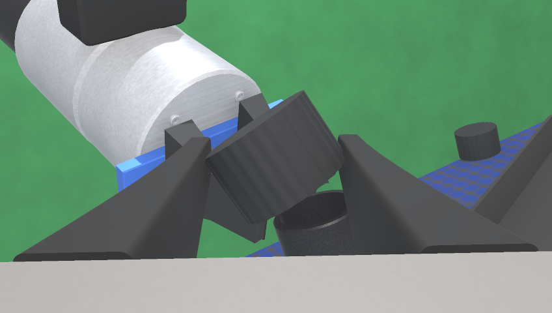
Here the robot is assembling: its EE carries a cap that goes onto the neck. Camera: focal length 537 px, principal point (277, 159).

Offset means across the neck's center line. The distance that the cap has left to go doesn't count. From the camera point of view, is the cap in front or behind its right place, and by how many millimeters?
In front, 2.9 mm

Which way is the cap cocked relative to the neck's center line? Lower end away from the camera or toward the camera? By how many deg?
Toward, 7.0°

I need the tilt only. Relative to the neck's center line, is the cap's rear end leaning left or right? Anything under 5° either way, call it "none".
Left
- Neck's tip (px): (315, 208)
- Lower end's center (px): (296, 188)
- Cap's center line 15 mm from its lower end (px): (264, 141)
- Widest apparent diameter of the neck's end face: 87 px
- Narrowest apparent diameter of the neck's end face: 33 px
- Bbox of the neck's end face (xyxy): [274, 189, 357, 229]
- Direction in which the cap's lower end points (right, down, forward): [0.56, 0.82, 0.14]
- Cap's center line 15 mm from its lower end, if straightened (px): (280, 135)
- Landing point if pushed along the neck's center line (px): (304, 216)
